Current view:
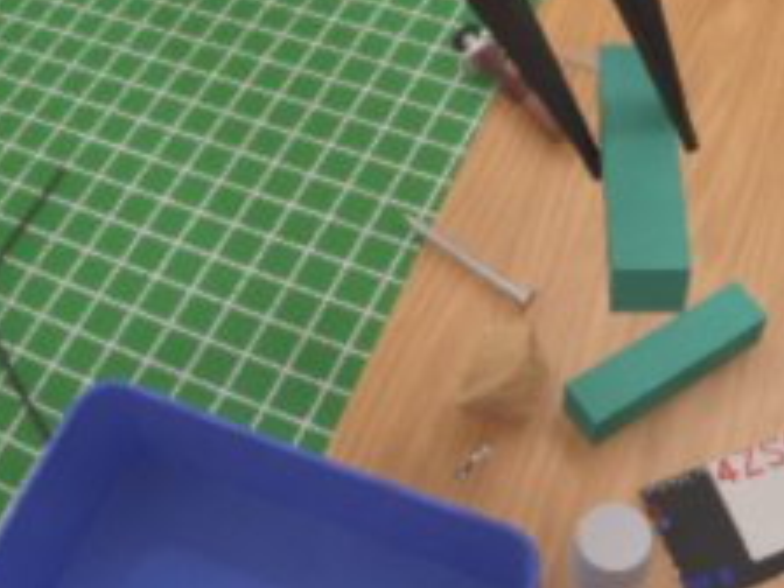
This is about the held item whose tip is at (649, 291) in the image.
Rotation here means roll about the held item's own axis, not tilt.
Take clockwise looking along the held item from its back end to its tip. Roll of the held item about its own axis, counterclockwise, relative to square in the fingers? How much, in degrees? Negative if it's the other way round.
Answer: 26

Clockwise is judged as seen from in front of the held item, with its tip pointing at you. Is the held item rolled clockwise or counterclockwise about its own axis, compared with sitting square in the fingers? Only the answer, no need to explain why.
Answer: Clockwise

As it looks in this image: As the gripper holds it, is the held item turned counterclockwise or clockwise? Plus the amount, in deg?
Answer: Clockwise, 26°

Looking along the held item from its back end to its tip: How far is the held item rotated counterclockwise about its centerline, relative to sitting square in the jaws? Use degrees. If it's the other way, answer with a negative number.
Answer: 26
